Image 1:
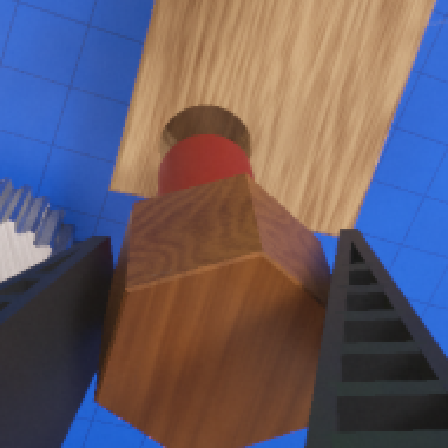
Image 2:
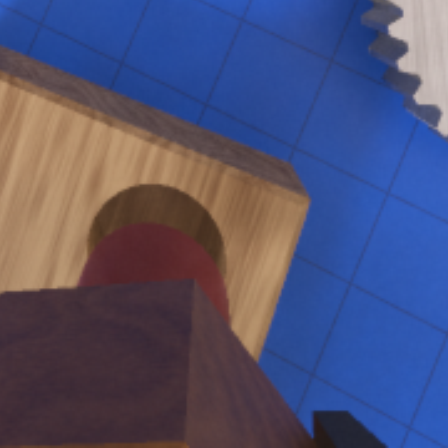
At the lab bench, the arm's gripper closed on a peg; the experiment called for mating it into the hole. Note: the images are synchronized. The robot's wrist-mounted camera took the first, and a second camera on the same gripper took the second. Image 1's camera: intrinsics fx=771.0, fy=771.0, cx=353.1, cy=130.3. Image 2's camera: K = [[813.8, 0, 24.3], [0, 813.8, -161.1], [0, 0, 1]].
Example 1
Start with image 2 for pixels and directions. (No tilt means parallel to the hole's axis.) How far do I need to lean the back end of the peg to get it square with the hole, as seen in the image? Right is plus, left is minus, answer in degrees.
3°
